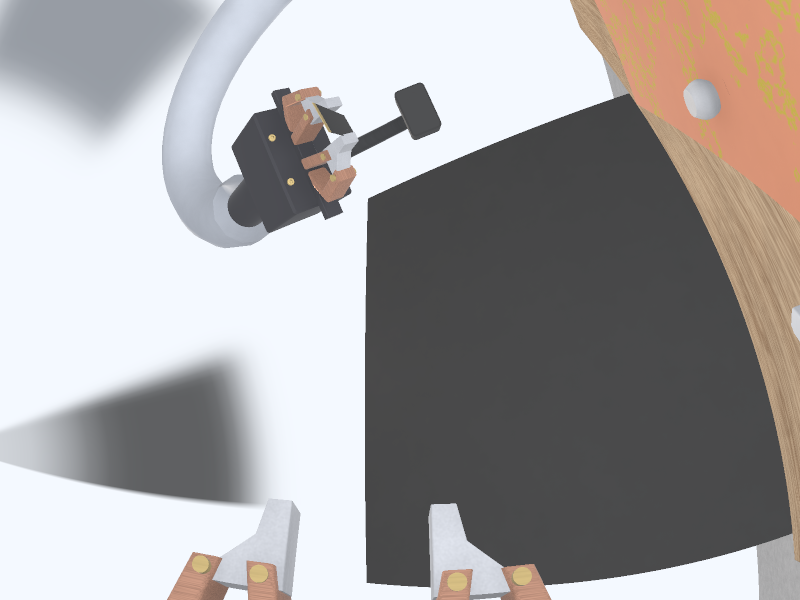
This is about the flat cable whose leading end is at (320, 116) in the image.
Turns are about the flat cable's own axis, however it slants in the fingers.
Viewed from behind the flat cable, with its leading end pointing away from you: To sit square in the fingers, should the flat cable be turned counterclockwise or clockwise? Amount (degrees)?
counterclockwise, 6 degrees
